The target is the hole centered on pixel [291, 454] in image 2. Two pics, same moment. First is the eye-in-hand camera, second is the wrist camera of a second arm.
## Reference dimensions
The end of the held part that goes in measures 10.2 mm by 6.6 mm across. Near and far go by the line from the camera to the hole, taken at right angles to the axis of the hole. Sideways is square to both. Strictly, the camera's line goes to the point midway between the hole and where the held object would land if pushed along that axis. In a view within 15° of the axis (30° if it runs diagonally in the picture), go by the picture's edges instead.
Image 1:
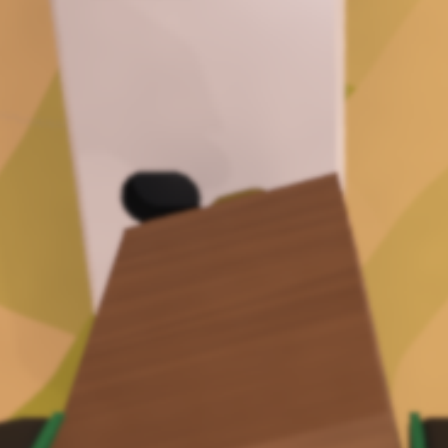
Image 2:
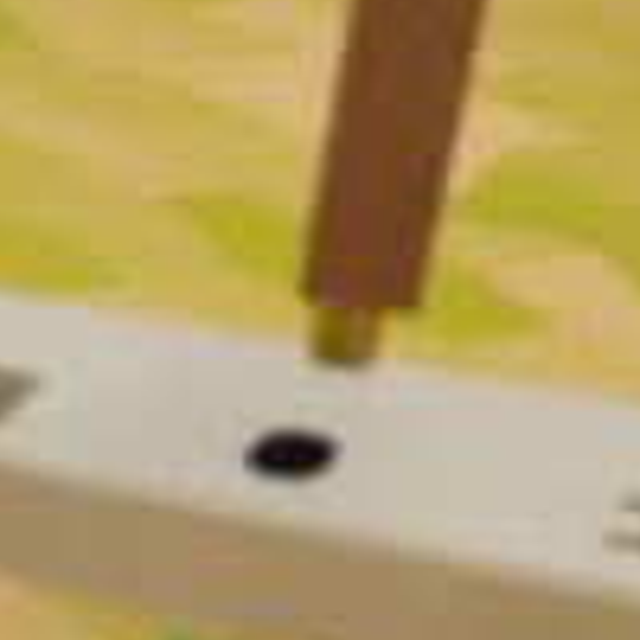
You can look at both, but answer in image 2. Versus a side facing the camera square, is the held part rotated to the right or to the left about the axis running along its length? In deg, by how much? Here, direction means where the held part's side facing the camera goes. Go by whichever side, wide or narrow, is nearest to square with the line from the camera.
Unclear from this view: somewhere between 6 degrees left and 22 degrees right. A closer look or another angle would help.

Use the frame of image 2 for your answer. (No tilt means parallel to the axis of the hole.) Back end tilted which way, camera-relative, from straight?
Away from the camera.

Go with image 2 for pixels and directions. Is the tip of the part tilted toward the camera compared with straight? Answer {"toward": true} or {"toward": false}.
{"toward": true}

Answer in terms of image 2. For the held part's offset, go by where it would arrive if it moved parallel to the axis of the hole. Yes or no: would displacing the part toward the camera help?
Yes

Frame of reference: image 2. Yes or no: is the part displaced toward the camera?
No

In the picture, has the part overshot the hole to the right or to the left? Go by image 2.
It has overshot to the right.

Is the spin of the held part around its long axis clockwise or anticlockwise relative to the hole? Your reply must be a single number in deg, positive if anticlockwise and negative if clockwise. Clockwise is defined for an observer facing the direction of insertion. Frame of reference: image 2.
14

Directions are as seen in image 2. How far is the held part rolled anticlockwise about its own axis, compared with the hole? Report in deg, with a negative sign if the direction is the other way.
14

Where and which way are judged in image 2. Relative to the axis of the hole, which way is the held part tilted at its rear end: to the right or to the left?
Right

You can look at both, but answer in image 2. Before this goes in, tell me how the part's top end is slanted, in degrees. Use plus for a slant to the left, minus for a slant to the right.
-3°
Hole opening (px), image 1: [160, 198]
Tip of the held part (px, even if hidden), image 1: [243, 212]
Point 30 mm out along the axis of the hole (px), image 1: [115, 274]
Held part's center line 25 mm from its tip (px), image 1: [240, 286]
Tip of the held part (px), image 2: [340, 355]
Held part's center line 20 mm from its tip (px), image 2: [382, 151]
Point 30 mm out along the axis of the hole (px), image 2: [332, 143]
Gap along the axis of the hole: 5 mm
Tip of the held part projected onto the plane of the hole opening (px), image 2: [333, 405]
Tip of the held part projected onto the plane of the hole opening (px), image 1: [247, 201]
